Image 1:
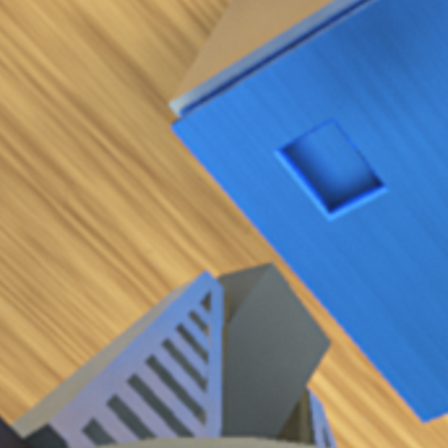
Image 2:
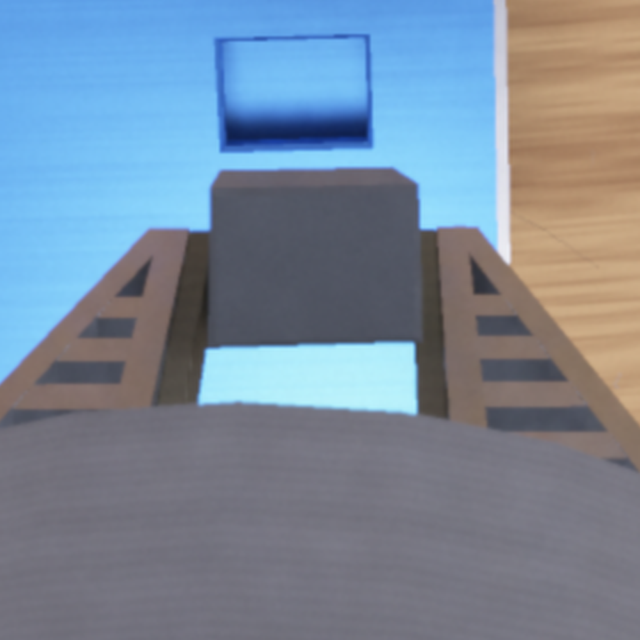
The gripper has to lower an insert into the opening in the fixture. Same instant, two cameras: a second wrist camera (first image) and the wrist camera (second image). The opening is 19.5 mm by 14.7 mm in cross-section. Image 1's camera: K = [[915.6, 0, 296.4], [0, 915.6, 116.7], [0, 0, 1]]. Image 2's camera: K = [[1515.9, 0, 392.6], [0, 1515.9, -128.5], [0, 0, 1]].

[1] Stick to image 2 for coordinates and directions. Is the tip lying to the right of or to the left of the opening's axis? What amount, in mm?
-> Right, 3.8 mm
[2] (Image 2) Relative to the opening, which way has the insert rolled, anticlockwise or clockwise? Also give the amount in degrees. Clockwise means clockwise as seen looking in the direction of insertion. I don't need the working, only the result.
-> Clockwise, 1°
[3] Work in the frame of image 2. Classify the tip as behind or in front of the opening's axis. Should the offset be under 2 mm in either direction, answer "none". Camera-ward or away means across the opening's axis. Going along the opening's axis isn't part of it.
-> none
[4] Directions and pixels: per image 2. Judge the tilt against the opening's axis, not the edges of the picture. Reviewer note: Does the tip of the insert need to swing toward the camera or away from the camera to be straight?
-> The tip needs to swing 18° toward the camera.
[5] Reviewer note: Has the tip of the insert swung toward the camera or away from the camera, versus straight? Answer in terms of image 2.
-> The tip has swung 18° away from the camera.
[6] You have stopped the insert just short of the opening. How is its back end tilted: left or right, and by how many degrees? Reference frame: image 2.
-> Right, 2°
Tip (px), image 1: (276, 306)
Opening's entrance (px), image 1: (330, 171)
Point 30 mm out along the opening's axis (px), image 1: (308, 257)
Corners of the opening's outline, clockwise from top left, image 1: (277, 152), (332, 122), (384, 189), (329, 217)
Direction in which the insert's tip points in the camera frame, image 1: [0.45, -0.54, 0.71]
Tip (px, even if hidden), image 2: (306, 232)
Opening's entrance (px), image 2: (294, 94)
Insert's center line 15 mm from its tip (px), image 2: (310, 247)
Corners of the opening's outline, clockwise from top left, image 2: (219, 43), (364, 39), (368, 144), (224, 148)
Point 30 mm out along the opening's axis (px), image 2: (280, 175)
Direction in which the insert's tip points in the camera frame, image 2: [-0.08, 0.14, 0.99]
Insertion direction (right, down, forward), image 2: [-0.01, -0.17, 0.99]
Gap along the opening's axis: 47.4 mm
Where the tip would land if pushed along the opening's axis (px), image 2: (323, 90)
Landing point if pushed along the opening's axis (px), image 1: (318, 158)
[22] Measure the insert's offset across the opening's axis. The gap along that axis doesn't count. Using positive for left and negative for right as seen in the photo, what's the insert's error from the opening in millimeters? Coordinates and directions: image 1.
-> +3.2 mm
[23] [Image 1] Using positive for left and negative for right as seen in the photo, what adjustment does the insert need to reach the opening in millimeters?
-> -3.2 mm
